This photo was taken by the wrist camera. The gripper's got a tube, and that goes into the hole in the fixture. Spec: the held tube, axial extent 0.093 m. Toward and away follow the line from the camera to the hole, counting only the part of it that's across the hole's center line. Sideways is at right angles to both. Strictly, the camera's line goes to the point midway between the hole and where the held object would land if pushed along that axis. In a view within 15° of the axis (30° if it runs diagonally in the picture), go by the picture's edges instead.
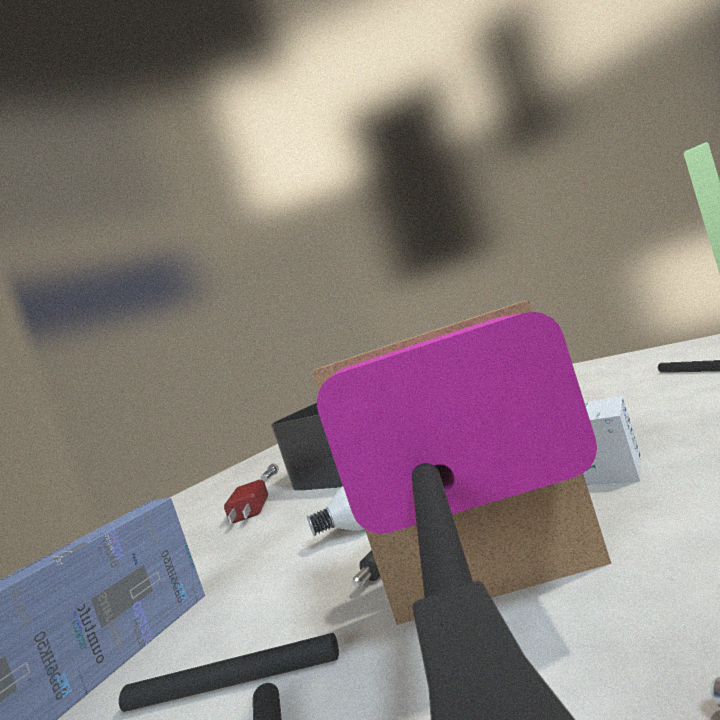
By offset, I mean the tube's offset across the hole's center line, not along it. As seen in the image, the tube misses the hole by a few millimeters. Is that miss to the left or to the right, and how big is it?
To the left, 4.2 mm
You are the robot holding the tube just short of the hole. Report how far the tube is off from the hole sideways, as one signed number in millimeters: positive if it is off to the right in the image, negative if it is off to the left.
-4.2 mm
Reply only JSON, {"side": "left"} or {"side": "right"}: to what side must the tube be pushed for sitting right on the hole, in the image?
{"side": "right"}
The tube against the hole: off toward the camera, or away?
toward the camera
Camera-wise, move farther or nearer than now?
Farther
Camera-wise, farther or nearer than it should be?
Nearer
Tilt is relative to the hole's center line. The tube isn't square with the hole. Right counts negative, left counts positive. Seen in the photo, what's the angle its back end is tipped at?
2°
